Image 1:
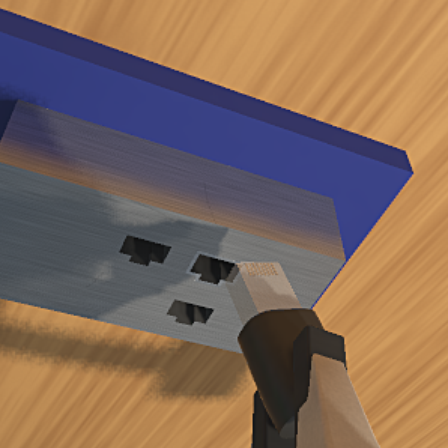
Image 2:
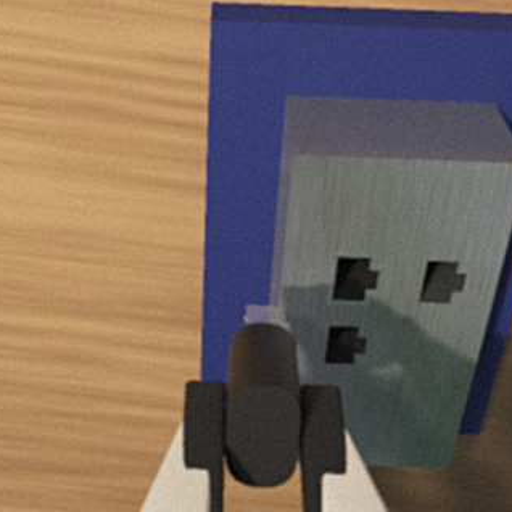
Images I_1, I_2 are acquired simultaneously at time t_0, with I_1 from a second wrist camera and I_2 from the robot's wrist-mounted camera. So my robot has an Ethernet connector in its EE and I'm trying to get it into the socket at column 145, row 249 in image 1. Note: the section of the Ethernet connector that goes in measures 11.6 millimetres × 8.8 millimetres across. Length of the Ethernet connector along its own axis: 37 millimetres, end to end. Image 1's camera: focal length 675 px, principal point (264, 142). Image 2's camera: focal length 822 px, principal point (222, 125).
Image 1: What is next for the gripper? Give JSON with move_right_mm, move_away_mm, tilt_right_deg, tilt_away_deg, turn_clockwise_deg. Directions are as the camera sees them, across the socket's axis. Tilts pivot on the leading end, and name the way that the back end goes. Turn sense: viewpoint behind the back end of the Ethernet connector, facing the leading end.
{"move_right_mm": -25.8, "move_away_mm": 11.7, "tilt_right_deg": -19, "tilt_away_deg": -5, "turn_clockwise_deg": 0}
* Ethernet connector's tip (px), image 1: (251, 271)
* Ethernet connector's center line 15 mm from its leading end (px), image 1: (276, 325)
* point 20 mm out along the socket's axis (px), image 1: (138, 312)
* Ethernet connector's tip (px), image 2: (261, 332)
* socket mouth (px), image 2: (341, 345)
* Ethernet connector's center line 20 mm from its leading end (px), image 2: (262, 382)
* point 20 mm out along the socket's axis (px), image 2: (352, 415)
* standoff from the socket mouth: 18 mm
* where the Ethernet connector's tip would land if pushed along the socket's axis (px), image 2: (259, 274)
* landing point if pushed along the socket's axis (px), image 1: (248, 218)
